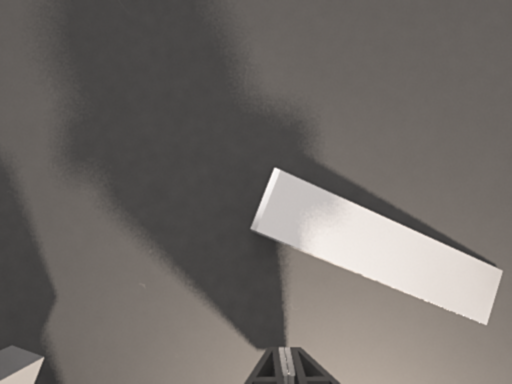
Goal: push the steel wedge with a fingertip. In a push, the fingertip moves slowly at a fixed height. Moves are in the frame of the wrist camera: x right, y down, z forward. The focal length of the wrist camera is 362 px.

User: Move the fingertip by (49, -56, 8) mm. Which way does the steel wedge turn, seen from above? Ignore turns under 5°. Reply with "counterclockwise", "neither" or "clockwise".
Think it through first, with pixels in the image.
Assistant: The push goes from (284, 368) to (412, 212).
In the image, it goes mostly up.
The center of mass is at (349, 238).
The push's line passes right of the center of mass.
Pushing up, right of the center of mass, turns it counterclockwise.
Answer: counterclockwise
